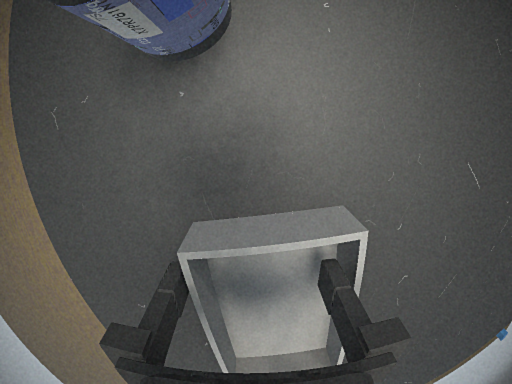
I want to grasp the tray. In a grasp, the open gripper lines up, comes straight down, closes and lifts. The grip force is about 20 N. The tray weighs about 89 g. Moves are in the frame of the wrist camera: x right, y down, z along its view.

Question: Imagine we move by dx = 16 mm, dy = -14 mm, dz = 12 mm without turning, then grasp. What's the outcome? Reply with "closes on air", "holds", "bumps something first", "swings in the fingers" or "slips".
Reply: bumps something first

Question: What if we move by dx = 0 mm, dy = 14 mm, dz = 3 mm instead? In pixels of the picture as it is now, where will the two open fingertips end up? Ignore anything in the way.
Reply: (191, 294) and (316, 292)

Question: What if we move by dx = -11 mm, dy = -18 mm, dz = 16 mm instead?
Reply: (178, 238) and (296, 237)

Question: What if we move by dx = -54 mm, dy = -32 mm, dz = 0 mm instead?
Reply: (106, 216) and (221, 217)
